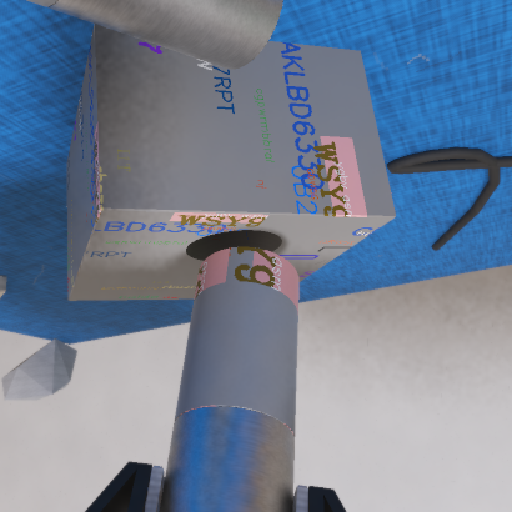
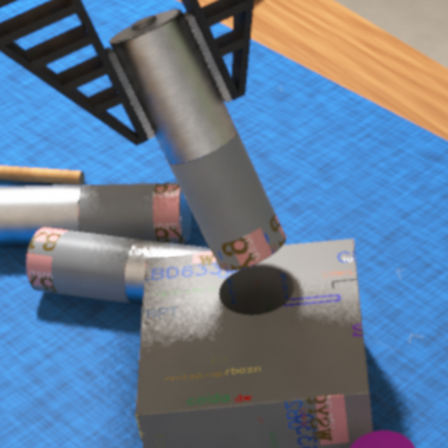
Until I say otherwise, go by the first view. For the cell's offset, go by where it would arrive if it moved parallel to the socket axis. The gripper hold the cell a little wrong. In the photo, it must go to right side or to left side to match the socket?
Left side
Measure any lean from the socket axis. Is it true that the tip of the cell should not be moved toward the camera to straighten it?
No
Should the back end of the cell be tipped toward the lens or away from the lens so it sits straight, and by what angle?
Away from the lens, 23°
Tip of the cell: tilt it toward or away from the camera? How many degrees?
Toward, 23°
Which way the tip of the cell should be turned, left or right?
It should be turned to the left.
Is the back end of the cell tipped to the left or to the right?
left
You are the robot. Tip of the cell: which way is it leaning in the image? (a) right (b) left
a
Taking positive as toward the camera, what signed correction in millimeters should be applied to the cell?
-5.5 mm
